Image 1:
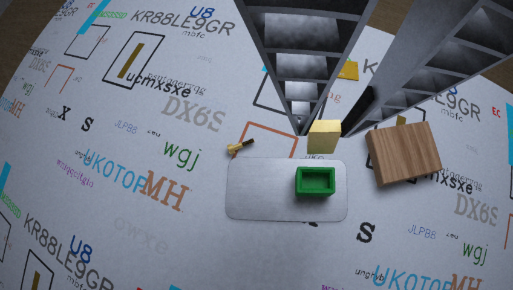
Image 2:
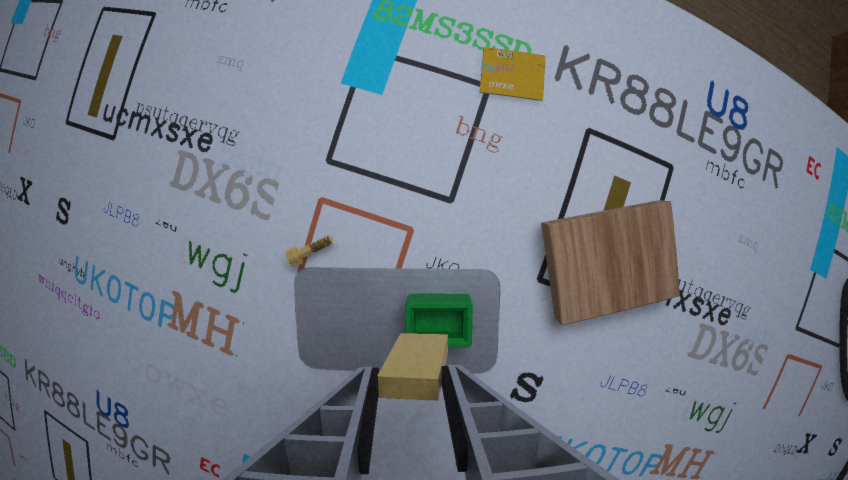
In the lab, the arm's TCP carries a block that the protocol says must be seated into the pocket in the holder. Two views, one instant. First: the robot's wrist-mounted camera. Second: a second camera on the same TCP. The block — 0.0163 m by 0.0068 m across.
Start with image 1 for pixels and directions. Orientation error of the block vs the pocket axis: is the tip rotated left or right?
right

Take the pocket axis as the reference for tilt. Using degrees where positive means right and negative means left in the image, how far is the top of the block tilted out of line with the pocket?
-4.8°

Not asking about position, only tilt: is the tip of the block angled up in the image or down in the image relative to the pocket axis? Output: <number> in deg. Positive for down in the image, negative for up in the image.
0.2

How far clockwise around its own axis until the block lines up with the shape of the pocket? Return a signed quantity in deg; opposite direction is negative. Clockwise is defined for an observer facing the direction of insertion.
0.9

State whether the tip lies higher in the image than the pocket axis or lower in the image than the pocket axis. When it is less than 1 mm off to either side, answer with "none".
higher

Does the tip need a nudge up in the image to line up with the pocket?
no

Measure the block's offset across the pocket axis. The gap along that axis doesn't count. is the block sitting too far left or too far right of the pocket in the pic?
too far left

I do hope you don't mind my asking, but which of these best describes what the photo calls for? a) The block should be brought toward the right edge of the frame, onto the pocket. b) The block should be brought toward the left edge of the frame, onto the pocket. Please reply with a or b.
a

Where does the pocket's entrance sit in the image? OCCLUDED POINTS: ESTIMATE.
(316, 179)

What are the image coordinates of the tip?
(319, 149)

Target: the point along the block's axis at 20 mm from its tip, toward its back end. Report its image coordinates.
(322, 137)

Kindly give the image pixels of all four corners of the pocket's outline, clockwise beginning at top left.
(302, 171), (330, 171), (330, 188), (302, 187)

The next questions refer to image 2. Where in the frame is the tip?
(424, 342)

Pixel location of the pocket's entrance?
(438, 325)

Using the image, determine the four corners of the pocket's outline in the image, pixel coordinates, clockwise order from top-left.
(413, 311), (463, 312), (463, 339), (414, 339)

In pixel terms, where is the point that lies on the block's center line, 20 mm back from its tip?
(416, 364)

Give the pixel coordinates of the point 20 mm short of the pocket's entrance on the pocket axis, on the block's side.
(438, 340)

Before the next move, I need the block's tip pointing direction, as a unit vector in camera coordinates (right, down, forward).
[0.12, -0.11, 0.99]

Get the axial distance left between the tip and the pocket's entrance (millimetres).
49.7

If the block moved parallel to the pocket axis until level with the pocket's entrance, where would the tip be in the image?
(428, 306)

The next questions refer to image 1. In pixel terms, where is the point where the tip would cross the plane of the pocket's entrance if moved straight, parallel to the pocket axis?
(310, 168)

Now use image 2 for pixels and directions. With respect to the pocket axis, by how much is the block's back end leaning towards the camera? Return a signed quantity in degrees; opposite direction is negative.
-0.2
